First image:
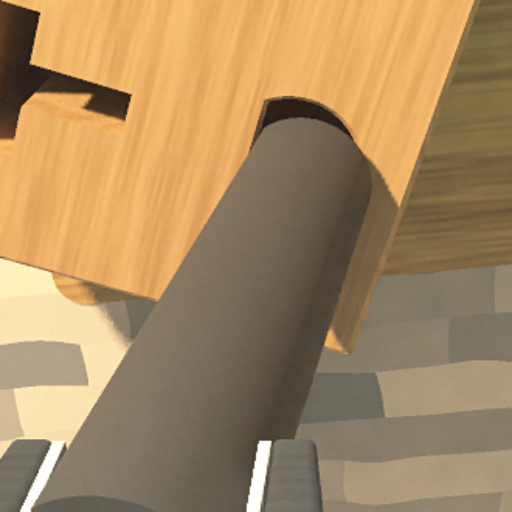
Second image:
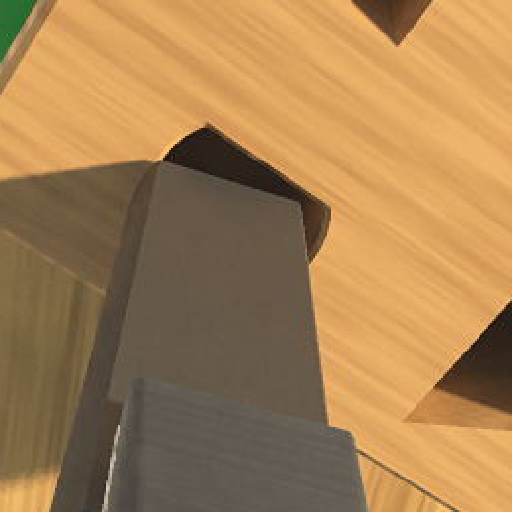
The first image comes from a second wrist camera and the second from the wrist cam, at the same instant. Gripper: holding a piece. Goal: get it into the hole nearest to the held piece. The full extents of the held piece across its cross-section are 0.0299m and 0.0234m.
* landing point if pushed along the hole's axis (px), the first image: (305, 176)
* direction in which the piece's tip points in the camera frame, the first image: [0.12, -0.40, 0.91]
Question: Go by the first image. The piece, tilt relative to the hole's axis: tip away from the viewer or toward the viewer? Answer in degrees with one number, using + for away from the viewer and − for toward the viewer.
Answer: -2
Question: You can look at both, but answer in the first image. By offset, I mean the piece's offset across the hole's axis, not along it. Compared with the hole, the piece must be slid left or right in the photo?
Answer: Left
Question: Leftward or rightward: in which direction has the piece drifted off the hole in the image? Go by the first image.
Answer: Rightward
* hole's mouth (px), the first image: (290, 164)
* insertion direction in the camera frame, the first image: [0.00, -0.39, 0.92]
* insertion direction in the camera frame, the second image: [0.01, -0.57, 0.82]
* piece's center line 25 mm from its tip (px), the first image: (281, 231)
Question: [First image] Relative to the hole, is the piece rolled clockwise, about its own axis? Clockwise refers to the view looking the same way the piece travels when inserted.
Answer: no
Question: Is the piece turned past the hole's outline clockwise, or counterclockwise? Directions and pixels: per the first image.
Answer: counterclockwise
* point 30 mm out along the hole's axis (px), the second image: (232, 287)
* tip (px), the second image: (215, 228)
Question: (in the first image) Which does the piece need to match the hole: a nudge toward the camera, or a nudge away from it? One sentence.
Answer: It needs a nudge toward the camera.
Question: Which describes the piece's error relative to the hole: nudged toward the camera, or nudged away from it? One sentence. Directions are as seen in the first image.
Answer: It's nudged away from the camera.
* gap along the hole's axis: 2.8 mm
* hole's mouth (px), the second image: (236, 209)
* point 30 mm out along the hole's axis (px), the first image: (277, 222)
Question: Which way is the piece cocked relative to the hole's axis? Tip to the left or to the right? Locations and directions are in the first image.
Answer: right
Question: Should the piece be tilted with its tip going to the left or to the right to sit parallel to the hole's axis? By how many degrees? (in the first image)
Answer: left, 6°
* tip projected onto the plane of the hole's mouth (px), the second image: (215, 222)
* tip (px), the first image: (304, 181)
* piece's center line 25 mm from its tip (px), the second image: (212, 277)
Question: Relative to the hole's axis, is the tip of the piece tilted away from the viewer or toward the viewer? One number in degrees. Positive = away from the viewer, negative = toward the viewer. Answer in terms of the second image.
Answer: 7
